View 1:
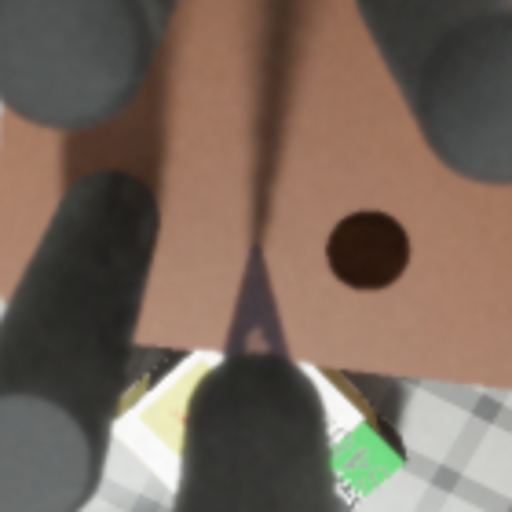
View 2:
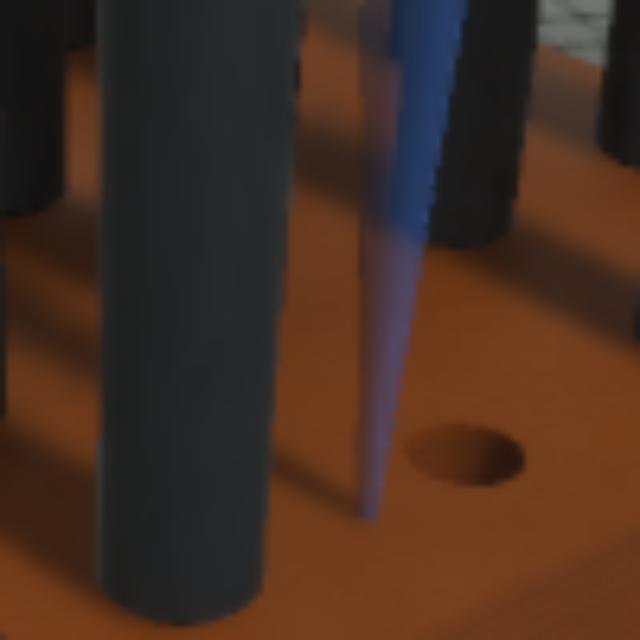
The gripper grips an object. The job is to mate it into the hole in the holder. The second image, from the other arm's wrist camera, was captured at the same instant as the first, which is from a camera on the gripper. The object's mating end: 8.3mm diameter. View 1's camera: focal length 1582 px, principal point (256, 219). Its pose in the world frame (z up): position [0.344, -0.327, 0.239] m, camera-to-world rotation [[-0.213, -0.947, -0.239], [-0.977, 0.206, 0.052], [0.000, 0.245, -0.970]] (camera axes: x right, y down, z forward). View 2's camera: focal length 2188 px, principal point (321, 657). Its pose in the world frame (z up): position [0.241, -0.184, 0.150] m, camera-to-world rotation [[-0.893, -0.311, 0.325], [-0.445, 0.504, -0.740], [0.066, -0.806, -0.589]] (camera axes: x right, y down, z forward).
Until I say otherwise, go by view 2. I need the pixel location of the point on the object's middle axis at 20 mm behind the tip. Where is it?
(387, 280)
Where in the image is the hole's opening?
(465, 454)
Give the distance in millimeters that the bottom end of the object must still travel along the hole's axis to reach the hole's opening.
0.1 mm
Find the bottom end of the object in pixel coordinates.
(366, 515)
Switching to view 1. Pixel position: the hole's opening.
(368, 251)
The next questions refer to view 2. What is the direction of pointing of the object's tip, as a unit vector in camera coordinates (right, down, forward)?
[-0.07, 0.81, 0.59]
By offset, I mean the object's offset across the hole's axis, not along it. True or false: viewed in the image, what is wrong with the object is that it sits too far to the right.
False
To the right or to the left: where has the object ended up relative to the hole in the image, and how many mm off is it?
To the left, 7.3 mm
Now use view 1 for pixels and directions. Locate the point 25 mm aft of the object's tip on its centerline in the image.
(255, 316)
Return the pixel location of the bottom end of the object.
(255, 251)
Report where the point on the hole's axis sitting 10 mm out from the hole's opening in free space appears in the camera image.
(374, 274)
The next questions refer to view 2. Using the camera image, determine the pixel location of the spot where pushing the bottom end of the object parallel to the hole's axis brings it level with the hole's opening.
(365, 516)
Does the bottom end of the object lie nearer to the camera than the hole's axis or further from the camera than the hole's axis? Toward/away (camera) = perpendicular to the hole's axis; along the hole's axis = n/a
Nearer
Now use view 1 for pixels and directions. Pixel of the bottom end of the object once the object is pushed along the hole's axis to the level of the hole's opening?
(255, 251)
